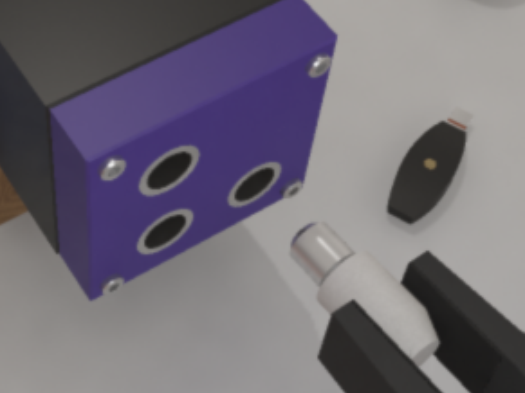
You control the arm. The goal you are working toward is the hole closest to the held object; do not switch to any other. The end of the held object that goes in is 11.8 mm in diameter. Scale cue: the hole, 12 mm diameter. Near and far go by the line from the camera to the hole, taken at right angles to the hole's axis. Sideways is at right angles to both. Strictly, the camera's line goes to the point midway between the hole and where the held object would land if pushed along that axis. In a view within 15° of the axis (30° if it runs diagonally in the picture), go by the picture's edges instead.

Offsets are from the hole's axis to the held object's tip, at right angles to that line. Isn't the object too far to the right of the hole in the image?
Yes
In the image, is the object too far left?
No
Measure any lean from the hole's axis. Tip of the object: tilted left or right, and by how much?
Left by 4°
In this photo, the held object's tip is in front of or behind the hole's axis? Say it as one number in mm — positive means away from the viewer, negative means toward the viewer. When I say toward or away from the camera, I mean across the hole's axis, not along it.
0.9
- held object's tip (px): (303, 235)
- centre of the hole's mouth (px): (254, 184)
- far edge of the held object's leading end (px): (307, 239)
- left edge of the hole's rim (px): (235, 199)
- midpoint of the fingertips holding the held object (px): (372, 304)
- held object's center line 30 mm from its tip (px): (392, 327)
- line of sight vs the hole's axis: 66°
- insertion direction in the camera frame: [-0.51, -0.67, 0.54]
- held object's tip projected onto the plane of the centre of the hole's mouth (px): (260, 181)
